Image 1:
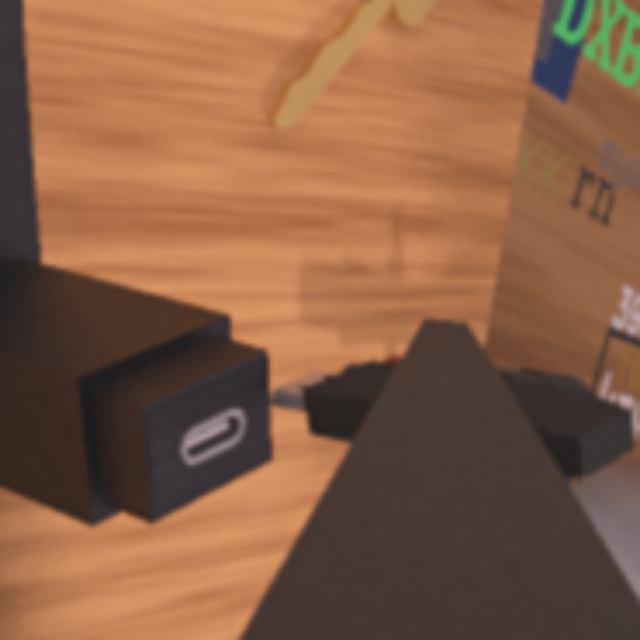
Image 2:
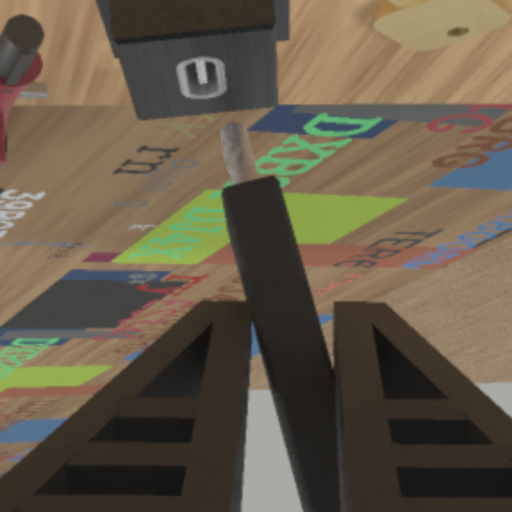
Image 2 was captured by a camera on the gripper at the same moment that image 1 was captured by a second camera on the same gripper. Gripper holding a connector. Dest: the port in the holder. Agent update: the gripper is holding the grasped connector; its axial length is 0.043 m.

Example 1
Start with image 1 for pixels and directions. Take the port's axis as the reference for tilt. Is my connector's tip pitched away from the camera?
Yes.
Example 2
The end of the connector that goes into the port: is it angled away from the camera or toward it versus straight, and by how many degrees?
Away from the camera, 8.9°
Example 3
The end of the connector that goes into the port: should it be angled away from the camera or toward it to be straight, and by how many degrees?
Toward the camera, 8.9°
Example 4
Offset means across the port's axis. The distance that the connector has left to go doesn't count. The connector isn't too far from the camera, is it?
Yes, it is.
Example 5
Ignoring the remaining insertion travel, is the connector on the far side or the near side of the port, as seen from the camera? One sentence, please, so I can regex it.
It is on the far side.
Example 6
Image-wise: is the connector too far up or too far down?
Too far up
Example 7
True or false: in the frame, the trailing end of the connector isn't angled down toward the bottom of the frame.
True
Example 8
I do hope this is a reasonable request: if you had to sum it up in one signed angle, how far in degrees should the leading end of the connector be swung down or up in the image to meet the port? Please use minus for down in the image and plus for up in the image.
+4.9°
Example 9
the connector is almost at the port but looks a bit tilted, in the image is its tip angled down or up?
its tip is angled down.
